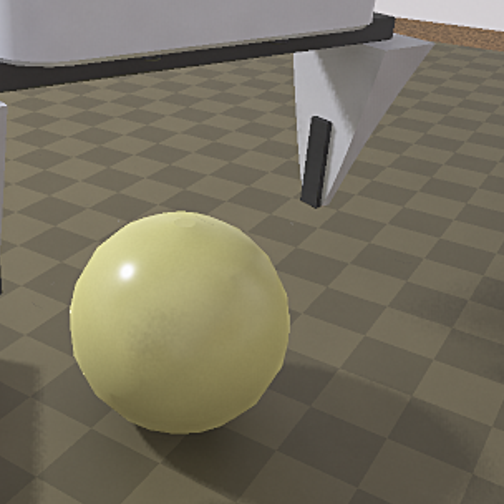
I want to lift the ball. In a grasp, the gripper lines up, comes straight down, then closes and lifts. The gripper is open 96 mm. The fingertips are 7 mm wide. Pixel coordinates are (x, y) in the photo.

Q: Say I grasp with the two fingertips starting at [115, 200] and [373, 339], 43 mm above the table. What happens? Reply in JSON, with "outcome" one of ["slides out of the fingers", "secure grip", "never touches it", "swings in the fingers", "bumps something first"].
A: {"outcome": "slides out of the fingers"}
